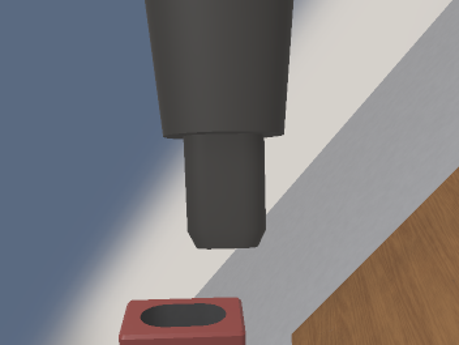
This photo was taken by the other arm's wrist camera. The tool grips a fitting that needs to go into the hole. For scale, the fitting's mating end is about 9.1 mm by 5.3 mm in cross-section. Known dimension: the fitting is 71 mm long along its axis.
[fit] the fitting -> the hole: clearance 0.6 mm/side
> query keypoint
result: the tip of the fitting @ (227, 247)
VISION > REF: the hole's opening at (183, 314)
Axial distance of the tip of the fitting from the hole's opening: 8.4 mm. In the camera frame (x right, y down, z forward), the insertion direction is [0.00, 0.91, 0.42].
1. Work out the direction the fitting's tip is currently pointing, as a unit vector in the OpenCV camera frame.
[0.02, 0.98, 0.20]
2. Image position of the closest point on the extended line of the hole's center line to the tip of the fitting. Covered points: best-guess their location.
(180, 249)
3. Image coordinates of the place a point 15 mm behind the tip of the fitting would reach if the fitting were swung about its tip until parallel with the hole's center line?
(224, 113)
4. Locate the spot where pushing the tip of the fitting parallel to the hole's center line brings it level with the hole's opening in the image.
(228, 312)
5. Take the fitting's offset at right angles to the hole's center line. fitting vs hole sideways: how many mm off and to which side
5 mm, right
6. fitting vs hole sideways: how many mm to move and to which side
5 mm, left
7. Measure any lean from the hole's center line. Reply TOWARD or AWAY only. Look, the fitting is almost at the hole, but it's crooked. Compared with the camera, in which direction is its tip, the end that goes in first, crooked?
TOWARD
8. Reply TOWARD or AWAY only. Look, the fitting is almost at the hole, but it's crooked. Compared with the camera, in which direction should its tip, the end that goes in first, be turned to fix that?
AWAY
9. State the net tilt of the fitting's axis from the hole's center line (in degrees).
14
